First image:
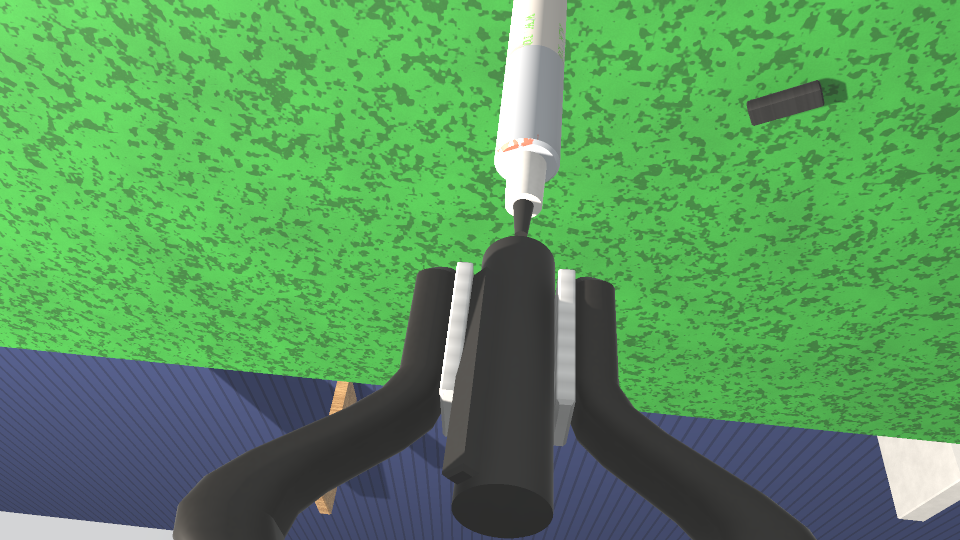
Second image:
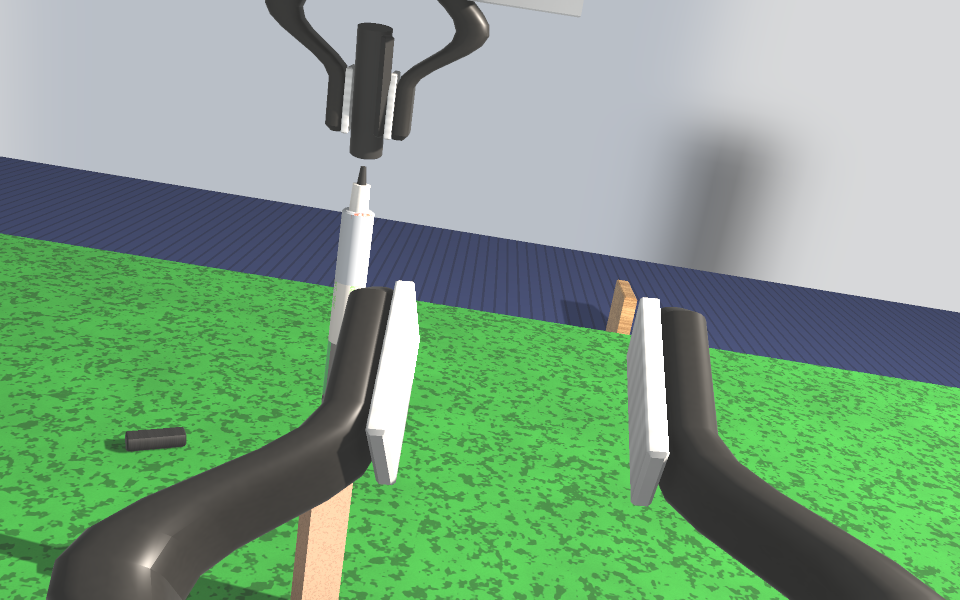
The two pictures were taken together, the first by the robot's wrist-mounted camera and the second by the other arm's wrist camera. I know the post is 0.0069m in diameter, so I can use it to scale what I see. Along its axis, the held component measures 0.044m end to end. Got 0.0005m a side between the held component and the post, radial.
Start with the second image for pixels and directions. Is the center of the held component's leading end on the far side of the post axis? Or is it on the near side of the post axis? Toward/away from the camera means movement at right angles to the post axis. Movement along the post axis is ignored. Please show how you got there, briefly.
The second image: leading end at (365, 153), post at (363, 166)
The first image: leading end at (518, 263), post at (521, 235)
Let g be the gap along the axis, d the offset away from the second image's camera, and s the offset to the right in the second image
s ≈ 0.3 mm
In the second image it looks 4.5 mm out along the axis: 0.98 g + 0.17 d = 4.5
In the first image it looks 4.4 mm out along the axis: 0.77 g + 0.64 d + 0.08 s = 4.4
Solving: g = 4.3 mm, d = 1.7 mm
Answer: Far side
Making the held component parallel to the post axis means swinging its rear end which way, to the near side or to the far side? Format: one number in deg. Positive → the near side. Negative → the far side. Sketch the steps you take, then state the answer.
If it were straight, the held component would be seen about 81° from end-on
It's seen about 69° from end-on
Its rear end leans 81 - 69 = 12° to the near side, so its leading end points to the far side
Answer: -12
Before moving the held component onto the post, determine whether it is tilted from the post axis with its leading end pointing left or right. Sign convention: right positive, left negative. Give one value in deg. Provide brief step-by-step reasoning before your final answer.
Leading end at (365, 153)
30 mm back along its center line: (372, 69)
If it were straight, that would be at (375, 66)
The difference has a component of 3.3 px left
At about 3.0 px/mm, that's 3.3 / 3.0 = 1.1 mm
Its rear end leans asin(1.1 / 30) = 2° that way, so its leading end points right
Answer: 2
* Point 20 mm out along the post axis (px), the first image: (512, 341)
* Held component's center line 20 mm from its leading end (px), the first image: (512, 356)
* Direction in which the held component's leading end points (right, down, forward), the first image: [0.09, -0.66, 0.75]
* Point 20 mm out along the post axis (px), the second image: (370, 109)
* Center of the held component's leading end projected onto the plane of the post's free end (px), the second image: (364, 165)
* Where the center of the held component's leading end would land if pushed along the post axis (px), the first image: (520, 242)
